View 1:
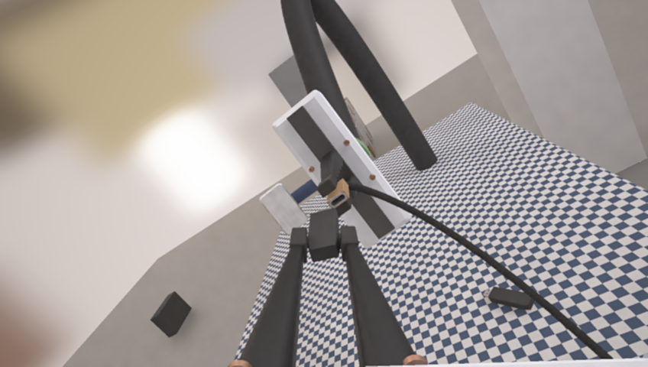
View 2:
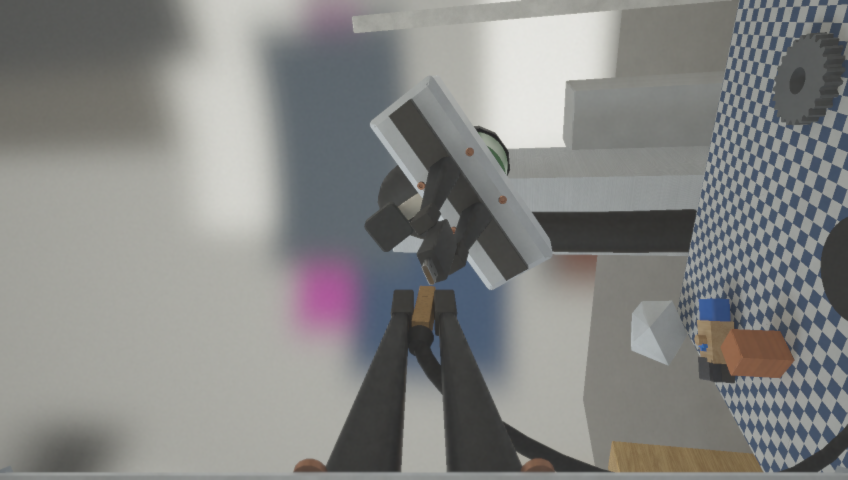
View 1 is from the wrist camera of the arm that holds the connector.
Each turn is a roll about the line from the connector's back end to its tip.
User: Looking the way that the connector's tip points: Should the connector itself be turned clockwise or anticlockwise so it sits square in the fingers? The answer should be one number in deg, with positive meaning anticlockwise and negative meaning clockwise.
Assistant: -13
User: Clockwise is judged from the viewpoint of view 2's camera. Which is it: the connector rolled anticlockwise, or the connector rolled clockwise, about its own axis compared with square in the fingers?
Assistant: Clockwise
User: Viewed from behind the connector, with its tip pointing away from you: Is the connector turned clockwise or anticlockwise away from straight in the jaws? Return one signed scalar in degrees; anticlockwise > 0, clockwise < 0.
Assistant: 13
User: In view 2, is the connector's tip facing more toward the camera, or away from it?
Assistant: Toward
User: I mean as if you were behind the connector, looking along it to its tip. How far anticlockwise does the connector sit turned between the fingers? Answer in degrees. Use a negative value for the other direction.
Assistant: 13
